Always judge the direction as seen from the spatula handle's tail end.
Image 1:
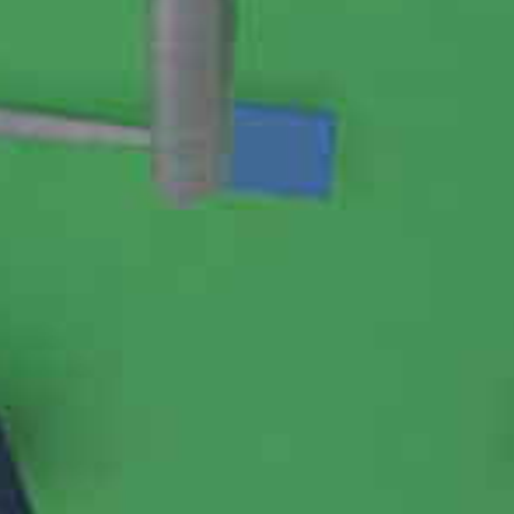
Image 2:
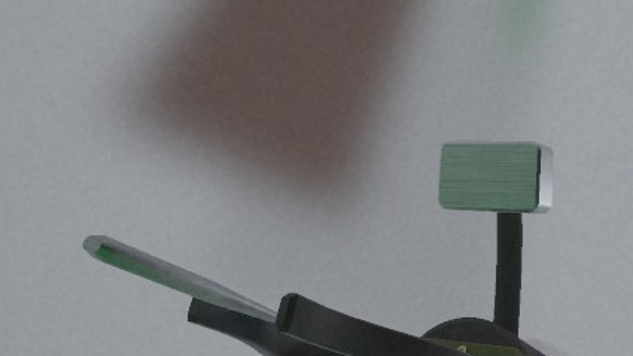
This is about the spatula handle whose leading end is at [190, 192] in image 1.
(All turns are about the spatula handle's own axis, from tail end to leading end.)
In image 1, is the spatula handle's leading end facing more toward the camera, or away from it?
Away
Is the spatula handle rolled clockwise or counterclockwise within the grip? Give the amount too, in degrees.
Counterclockwise, 14°
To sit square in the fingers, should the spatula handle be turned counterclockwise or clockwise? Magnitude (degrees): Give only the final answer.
Clockwise, 14°
